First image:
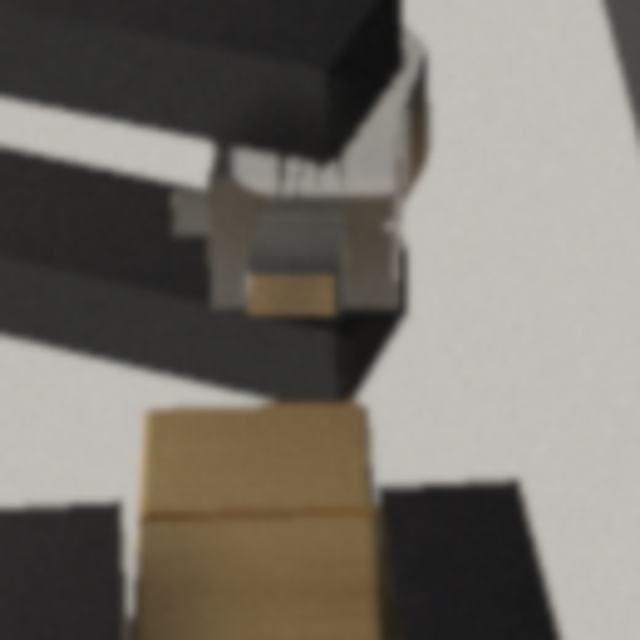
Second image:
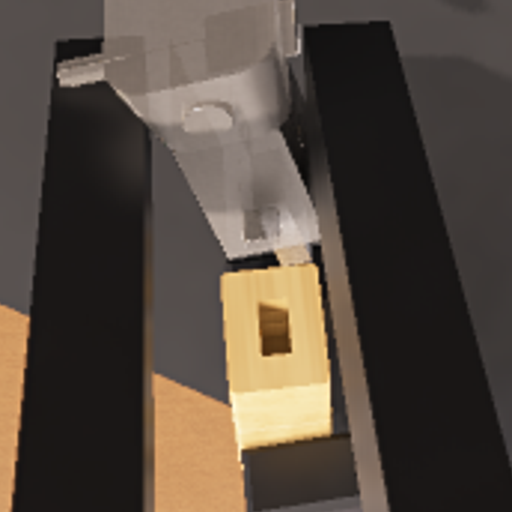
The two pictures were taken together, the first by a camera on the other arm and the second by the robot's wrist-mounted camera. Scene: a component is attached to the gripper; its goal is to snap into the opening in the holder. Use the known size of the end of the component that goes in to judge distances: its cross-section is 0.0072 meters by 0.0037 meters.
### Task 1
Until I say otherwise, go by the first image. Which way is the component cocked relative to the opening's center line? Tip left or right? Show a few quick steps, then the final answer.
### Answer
Tip at (292, 295)
20 mm back along its center line: (308, 204)
If it were straight, that would be at (289, 162)
The difference has a component of 19.0 px right
At about 11.65 px/mm, that's 19.0 / 11.65 = 1.6 mm
Its rear end leans asin(1.6 / 20) = 5° that way, so its tip points left
Answer: Left
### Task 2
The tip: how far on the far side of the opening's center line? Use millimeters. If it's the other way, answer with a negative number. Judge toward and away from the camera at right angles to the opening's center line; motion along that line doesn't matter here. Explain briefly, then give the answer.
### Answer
The first image: tip at (292, 295), opening at (259, 474)
The second image: tip at (295, 239), opening at (274, 327)
Let g be the gap along the axis, d the offset away from the first image's camera, and s the offset to the right in the first image
s ≈ 2.7 mm
In the first image it looks 14.0 mm out along the axis: 0.62 g - 0.78 d + 0.01 s = 14.0
In the second image it looks 3.6 mm across the axis (right is positive): -1.0 d - 0.02 s = 3.6
Solving: g = 17.9 mm, d = -3.7 mm
Answer: -3.7
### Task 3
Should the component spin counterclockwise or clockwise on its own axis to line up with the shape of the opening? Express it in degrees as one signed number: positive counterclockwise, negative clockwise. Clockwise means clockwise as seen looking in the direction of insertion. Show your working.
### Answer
Across its tip, its midline runs from (246, 295) to (337, 295)
Matched to the opening, that would run from (246, 295) to (337, 296)
So it's rolled about 1° clockwise
Answer: 1
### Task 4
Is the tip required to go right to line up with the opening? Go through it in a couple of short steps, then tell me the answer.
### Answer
Tip at (292, 295), opening at (259, 474)
Gap along the axis ≈ 17.9 mm
Pushed straight in, it lands at (295, 435)
Its miss has a component of 36.5 px right
Scale that way ≈ 13.62 px/mm
Offset = 36.5 / 13.62 = 2.7 mm
Answer: No
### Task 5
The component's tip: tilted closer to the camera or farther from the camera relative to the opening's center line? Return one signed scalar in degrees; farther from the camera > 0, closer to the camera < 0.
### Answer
-12
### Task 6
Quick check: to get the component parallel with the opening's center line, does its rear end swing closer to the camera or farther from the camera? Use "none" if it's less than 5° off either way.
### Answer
Closer
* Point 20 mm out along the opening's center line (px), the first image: (258, 318)
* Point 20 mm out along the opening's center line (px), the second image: (267, 254)
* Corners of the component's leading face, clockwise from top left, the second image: (278, 216), (307, 210), (312, 262), (283, 268)
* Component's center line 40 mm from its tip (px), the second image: (204, 41)
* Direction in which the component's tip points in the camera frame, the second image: [0.23, 0.68, 0.70]
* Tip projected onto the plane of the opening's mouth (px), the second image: (299, 304)
